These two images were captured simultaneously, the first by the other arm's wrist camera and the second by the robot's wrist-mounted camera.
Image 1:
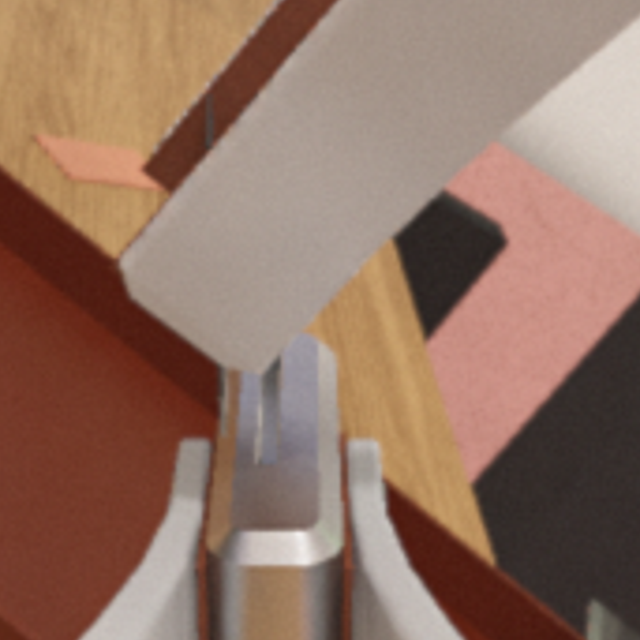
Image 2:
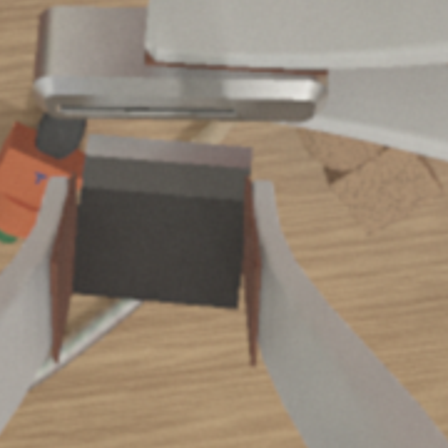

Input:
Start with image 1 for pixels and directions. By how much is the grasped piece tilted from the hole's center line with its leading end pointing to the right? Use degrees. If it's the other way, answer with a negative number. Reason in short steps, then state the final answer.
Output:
Leading end at (224, 385)
20 mm back along its center line: (213, 202)
If it were straight, that would be at (219, 207)
The difference has a component of 5.8 px to the left
At about 9.88 px/mm, that's 5.8 / 9.88 = 0.6 mm
Its back end leans asin(0.6 / 20) = 2° that way, so its leading end points to the right
Final answer: 2
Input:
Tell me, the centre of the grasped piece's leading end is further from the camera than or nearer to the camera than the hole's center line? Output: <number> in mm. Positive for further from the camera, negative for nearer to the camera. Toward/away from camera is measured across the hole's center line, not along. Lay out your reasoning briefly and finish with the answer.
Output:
Image 1: leading end at (224, 385), hole at (270, 396)
Image 2: leading end at (170, 141), hole at (147, 110)
Let g be the gap along the axis, d the offset away from image 1's camera, and s the offset to the right in image 1
s ≈ -5.0 mm
In image 1 it looks 1.2 mm out along the axis: 0.9 g + 0.44 d + 0.01 s = 1.2
In image 2 it looks 4.3 mm across the axis (right is positive): -1.0 d - 0.08 s = 4.3
Solving: g = 3.3 mm, d = -3.9 mm
Final answer: -3.9
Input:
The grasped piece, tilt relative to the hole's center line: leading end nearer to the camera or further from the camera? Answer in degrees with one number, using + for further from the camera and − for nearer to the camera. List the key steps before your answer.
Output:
Leading end at (224, 385)
20 mm back along its center line: (213, 202)
If it were straight, that would be at (219, 207)
The difference has a component of 6.2 px further from the camera
At about 3.27 px/mm, that's 6.2 / 3.27 = 1.9 mm
Its back end leans asin(1.9 / 20) = 5° that way, so its leading end points nearer to the camera
Final answer: -5
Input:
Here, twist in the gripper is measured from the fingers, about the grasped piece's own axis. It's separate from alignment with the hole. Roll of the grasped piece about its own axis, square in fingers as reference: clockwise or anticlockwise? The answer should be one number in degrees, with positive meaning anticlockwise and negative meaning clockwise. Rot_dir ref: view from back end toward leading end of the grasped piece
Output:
3
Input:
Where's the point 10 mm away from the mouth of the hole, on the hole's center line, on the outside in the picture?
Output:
(269, 312)
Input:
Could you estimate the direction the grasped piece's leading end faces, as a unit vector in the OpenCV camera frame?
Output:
[0.03, 0.94, 0.34]
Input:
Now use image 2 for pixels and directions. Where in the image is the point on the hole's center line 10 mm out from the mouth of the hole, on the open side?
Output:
(145, 163)
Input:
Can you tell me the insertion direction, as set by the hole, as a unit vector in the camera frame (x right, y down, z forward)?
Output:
[0.01, -0.90, 0.44]
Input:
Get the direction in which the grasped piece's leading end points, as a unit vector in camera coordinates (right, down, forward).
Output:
[0.11, -0.91, 0.41]
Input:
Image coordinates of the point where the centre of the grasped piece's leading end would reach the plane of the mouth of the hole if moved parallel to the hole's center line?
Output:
(171, 124)
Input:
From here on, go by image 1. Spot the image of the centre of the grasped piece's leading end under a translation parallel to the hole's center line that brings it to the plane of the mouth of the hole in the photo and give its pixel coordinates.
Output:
(224, 413)
